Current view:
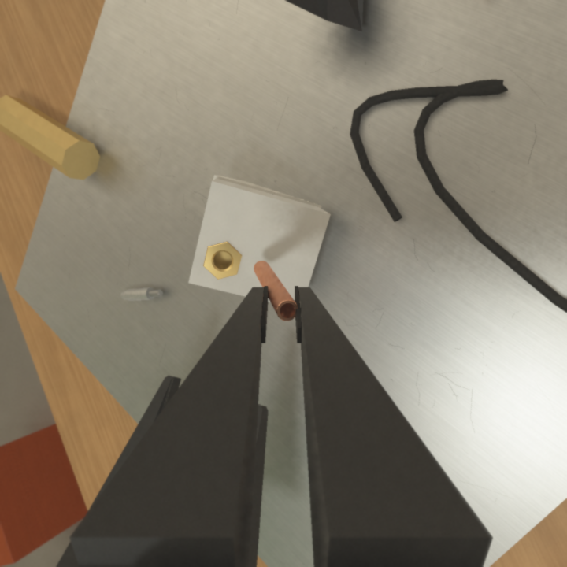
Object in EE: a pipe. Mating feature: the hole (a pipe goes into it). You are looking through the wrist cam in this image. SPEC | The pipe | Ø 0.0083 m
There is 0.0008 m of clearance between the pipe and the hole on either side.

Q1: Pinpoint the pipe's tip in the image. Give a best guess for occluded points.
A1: [261, 268]
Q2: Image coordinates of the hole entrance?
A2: [222, 261]
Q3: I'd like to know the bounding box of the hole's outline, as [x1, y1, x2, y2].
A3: [213, 252, 231, 269]
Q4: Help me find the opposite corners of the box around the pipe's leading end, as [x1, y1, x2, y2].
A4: [253, 260, 269, 276]
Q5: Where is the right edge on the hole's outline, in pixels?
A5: [231, 260]
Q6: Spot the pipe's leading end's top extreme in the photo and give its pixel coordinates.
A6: [261, 260]
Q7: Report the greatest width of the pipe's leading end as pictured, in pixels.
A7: 16 px
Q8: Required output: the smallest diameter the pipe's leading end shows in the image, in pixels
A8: 15 px
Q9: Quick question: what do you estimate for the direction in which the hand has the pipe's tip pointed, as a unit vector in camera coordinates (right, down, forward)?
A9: [-0.19, -0.28, 0.94]
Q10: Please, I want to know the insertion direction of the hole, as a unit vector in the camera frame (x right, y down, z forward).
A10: [-0.09, -0.29, 0.95]
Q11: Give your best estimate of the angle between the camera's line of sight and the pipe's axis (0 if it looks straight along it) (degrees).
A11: 16°
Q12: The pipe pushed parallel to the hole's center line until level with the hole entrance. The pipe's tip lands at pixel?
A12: [260, 262]
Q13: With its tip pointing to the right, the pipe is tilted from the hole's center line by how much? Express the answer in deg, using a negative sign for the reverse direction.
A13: -6
